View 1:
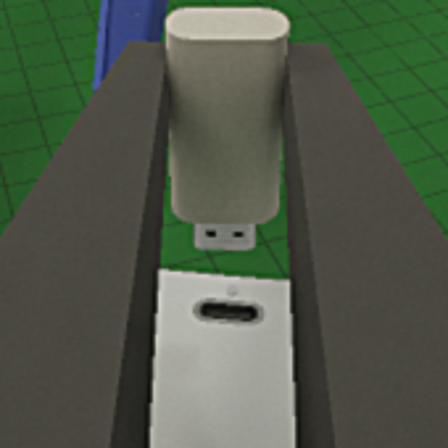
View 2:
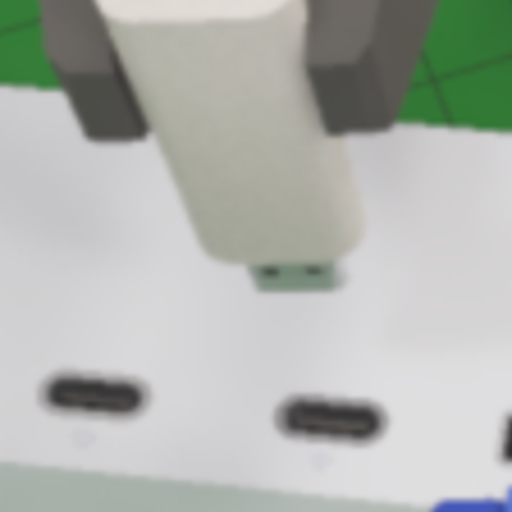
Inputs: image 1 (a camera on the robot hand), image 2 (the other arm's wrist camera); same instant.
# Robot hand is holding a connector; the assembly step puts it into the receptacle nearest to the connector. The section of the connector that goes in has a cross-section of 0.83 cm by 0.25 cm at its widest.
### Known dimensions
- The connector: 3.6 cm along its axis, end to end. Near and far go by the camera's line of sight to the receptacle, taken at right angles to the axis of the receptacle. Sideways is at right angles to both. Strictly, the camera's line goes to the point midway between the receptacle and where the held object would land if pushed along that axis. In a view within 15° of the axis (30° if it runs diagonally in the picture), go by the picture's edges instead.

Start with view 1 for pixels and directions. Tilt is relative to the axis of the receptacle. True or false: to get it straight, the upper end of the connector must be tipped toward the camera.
False

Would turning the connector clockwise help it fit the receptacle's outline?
Yes.

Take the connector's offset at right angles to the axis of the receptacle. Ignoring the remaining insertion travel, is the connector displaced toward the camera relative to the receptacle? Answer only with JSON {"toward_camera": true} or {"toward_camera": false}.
{"toward_camera": true}
